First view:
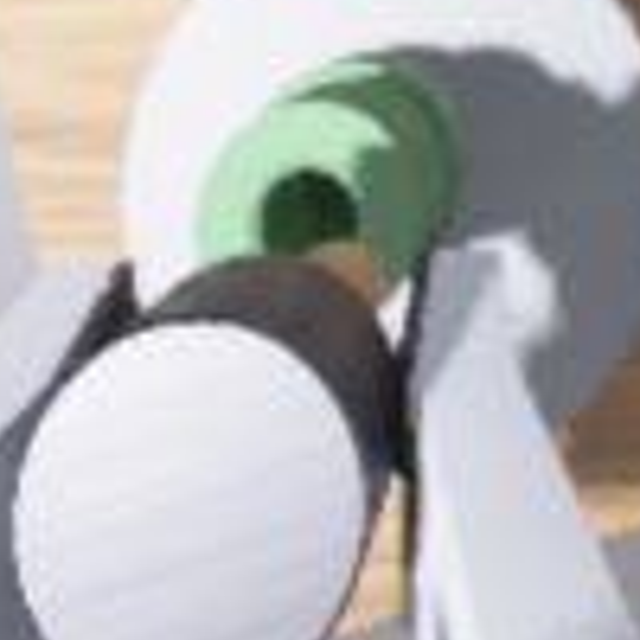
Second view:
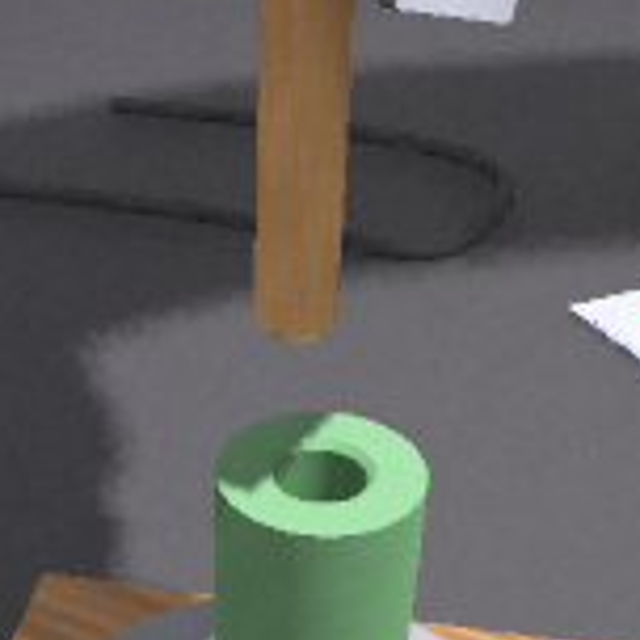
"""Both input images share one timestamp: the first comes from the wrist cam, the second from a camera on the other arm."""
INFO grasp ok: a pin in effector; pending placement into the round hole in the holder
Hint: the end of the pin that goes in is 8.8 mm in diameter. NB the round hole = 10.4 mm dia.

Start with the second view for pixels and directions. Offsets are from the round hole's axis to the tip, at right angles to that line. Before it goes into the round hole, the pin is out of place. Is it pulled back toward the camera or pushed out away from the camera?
Pushed out
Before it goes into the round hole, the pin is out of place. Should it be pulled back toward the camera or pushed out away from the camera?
Pulled back
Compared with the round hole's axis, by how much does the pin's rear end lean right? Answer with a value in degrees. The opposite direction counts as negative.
0
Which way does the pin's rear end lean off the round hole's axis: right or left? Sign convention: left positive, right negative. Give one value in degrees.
0
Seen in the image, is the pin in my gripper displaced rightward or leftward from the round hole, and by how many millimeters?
Leftward, 3.5 mm
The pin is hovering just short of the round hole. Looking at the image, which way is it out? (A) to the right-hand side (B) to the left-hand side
B
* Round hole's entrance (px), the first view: (306, 222)
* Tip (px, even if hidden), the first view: (341, 288)
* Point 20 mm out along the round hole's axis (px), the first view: (273, 256)
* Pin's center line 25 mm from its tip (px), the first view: (300, 349)
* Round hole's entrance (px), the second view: (320, 469)
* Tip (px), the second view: (295, 329)
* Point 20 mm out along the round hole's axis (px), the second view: (329, 308)
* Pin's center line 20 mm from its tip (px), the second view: (301, 151)
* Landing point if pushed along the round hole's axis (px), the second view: (291, 438)
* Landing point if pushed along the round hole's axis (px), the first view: (359, 261)
